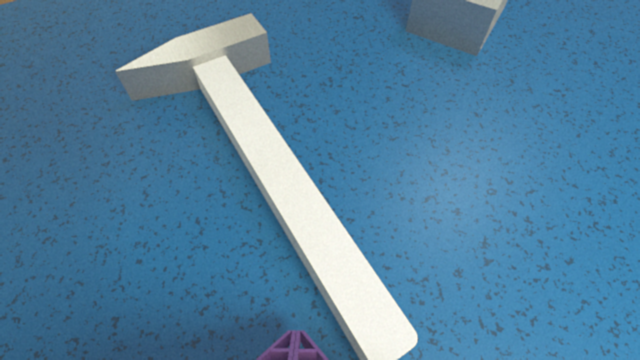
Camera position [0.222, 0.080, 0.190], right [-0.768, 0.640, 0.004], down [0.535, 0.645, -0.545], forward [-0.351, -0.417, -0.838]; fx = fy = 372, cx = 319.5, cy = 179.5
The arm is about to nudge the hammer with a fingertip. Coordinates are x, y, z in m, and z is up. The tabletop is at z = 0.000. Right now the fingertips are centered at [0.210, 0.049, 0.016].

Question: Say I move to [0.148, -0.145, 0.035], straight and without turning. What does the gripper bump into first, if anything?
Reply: Nothing

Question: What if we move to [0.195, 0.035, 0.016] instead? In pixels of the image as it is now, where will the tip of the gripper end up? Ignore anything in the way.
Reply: [302, 289]
